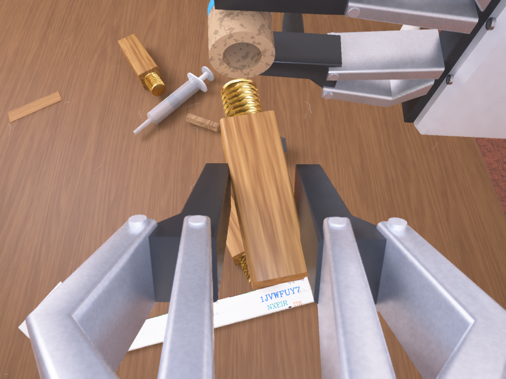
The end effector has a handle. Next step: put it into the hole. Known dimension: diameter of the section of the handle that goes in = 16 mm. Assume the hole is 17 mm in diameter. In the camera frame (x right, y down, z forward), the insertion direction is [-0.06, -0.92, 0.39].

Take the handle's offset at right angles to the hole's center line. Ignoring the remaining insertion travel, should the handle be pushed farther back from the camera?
No.
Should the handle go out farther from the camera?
No
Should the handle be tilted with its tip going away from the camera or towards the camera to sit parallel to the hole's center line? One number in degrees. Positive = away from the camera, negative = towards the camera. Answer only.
3
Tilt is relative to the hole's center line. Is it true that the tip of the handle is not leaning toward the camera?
No
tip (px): (238, 89)
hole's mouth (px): (242, 56)
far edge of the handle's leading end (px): (239, 98)
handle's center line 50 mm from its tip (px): (262, 196)
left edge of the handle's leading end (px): (221, 91)
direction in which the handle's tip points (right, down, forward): [-0.19, -0.92, 0.34]
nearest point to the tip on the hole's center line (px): (243, 82)
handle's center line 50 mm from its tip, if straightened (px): (244, 196)
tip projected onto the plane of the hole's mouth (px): (237, 63)
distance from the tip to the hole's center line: 5 mm
